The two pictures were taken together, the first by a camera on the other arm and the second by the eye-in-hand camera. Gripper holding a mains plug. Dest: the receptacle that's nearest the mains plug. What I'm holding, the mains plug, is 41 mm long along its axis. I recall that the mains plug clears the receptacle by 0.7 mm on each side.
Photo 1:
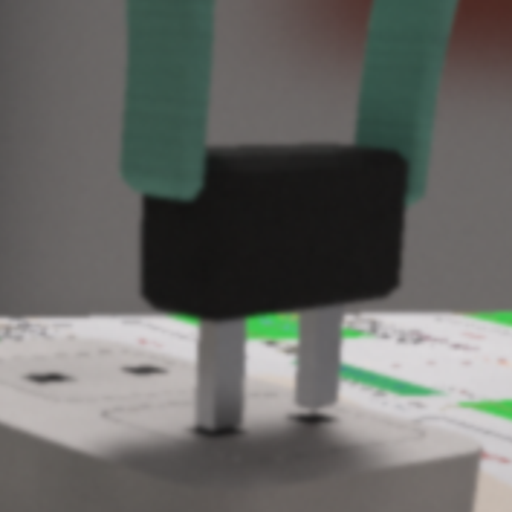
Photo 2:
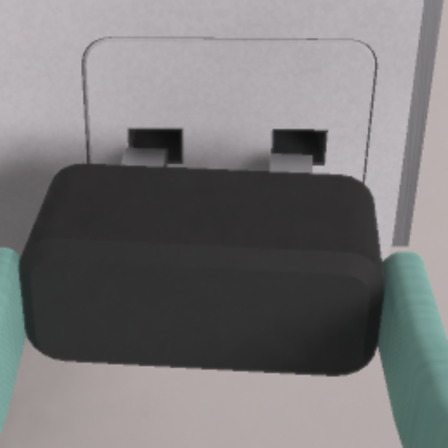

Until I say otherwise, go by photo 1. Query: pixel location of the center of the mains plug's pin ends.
(269, 415)
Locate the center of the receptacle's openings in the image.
(266, 424)
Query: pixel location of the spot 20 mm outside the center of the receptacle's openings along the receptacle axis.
(279, 298)
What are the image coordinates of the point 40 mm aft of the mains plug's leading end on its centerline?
(281, 153)
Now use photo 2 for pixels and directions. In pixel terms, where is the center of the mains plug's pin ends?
(218, 161)
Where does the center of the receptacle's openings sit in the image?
(227, 146)
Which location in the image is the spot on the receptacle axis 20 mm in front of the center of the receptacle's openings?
(229, 213)
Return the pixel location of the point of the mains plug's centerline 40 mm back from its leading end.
(198, 315)
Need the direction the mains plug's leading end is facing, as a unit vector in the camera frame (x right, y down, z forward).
[0.08, -0.55, 0.83]
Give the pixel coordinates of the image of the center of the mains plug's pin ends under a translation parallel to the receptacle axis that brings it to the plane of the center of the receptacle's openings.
(218, 156)
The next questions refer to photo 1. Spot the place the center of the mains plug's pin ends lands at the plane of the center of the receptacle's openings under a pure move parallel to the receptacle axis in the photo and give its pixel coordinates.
(268, 427)
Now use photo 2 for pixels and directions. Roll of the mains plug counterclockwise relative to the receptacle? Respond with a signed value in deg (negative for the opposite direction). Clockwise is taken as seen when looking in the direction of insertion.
0
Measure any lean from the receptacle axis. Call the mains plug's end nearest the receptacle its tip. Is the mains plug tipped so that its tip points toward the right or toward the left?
Its tip points toward the right.
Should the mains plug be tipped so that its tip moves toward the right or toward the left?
Its tip should move toward the left.
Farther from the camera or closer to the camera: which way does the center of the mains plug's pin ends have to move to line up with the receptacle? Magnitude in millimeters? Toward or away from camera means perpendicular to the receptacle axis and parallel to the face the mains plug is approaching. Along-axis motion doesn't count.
closer, 1.5 mm
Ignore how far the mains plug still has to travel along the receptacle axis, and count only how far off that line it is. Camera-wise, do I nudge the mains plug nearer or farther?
nearer
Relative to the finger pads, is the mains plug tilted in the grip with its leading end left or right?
right
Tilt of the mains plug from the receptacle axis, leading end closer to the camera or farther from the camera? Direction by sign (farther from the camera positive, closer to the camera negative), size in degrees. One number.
0
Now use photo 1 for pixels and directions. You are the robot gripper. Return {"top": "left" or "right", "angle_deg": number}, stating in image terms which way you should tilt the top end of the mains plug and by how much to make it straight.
{"top": "right", "angle_deg": 3}
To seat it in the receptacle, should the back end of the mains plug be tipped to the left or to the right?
right
